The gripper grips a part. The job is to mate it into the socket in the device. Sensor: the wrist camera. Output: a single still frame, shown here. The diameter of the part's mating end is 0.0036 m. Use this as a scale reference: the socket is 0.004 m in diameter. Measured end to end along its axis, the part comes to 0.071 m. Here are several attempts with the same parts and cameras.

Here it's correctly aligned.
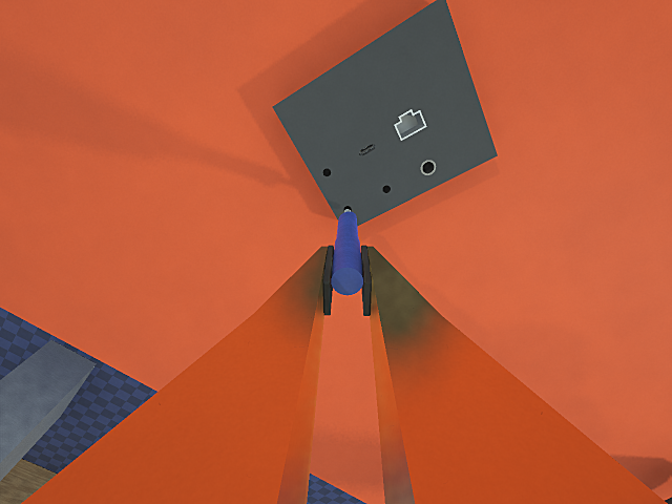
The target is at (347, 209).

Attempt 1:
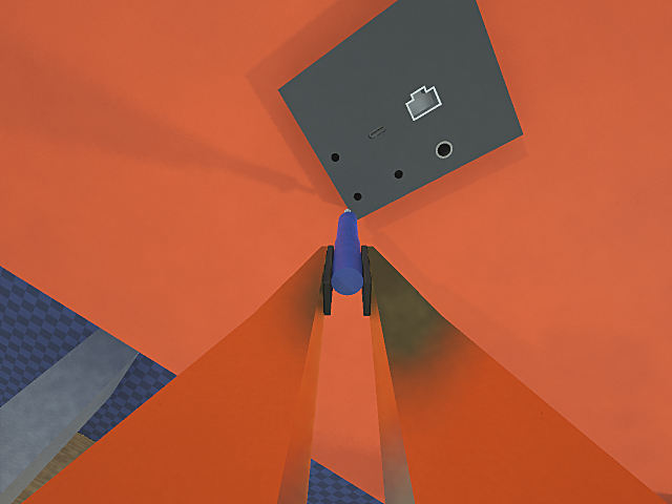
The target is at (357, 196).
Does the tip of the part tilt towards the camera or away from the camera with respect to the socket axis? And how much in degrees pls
away, 2°
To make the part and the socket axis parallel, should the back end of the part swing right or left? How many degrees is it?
left, 5°
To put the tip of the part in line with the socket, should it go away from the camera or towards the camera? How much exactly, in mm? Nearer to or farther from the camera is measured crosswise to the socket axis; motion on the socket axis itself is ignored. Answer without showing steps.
towards, 9.4 mm
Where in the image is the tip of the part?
(347, 212)

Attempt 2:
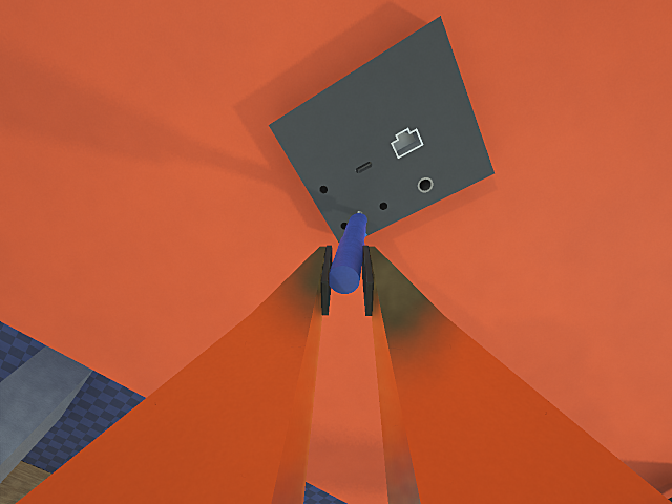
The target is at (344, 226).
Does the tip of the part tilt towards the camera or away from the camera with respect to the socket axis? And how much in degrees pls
away, 1°
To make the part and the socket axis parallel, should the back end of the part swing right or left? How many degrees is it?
right, 6°
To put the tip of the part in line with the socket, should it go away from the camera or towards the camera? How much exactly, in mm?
away, 6.4 mm
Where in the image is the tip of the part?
(359, 214)

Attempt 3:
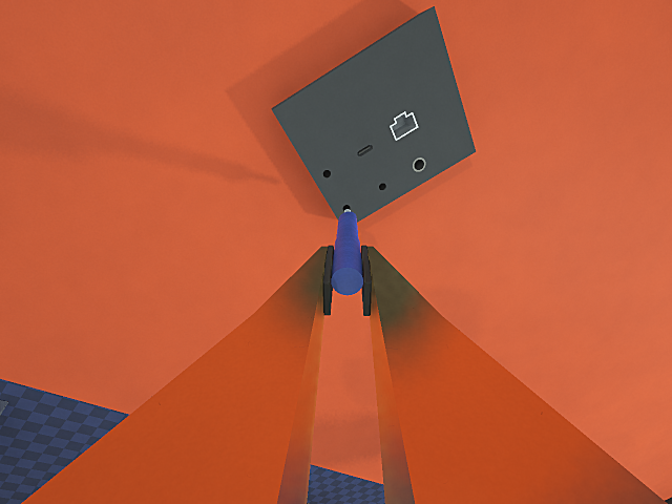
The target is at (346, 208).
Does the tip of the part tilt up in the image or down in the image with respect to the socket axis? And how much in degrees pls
down, 2°
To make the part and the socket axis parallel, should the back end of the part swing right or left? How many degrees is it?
right, 13°
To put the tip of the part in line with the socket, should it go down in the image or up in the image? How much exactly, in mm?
down, 1.6 mm
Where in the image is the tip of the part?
(347, 212)

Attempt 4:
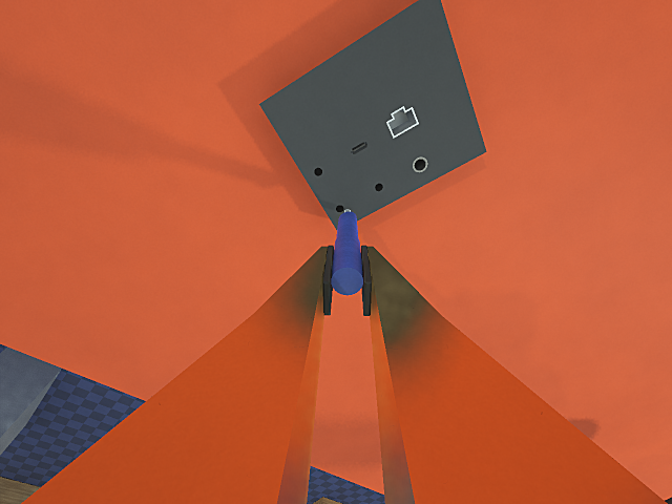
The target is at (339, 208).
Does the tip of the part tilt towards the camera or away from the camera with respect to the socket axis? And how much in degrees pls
away, 4°
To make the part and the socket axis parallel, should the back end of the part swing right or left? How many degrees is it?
right, 5°
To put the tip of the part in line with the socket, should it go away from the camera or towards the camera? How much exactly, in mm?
towards, 2.1 mm
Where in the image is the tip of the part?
(347, 212)

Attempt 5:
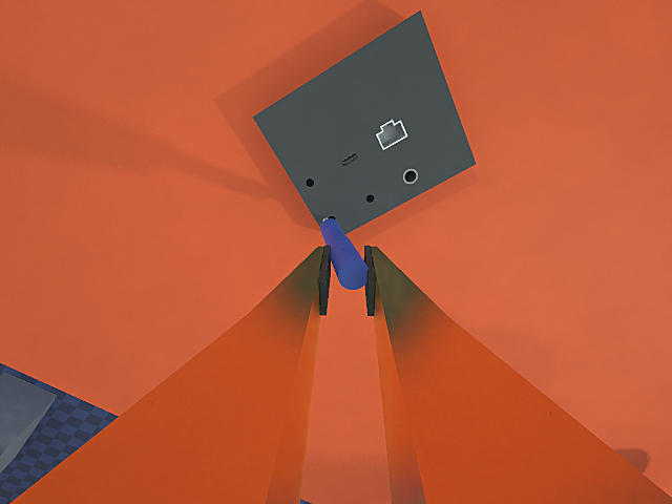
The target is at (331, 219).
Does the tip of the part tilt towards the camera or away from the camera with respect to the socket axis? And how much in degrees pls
away, 3°
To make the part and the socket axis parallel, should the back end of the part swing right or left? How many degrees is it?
left, 6°
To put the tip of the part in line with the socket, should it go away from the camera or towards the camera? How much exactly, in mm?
towards, 0.3 mm
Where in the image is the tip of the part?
(326, 221)

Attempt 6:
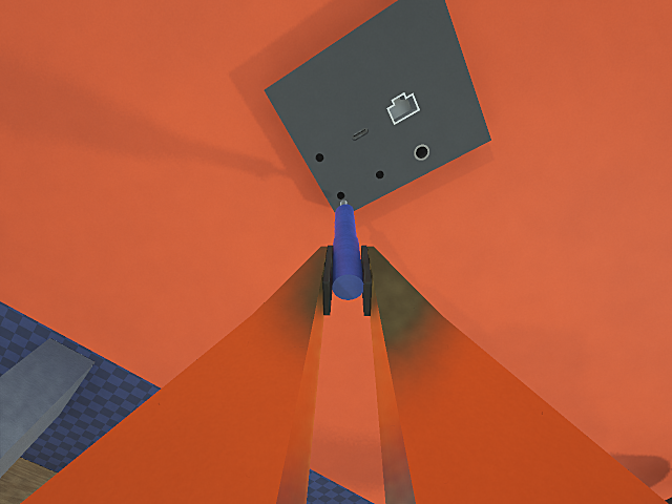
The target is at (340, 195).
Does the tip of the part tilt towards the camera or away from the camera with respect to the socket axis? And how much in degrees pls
towards, 6°
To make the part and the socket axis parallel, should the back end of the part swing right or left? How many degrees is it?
left, 2°
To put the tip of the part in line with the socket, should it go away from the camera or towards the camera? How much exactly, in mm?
towards, 2.0 mm
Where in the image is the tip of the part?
(343, 203)

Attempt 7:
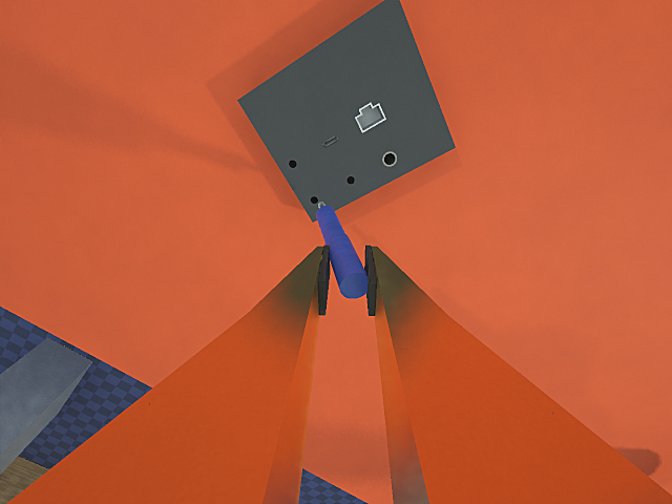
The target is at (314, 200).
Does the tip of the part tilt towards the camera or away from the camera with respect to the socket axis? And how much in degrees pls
towards, 1°
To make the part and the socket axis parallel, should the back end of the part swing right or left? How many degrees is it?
left, 14°
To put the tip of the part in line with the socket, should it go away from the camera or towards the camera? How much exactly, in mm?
away, 2.9 mm
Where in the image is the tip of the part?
(321, 204)
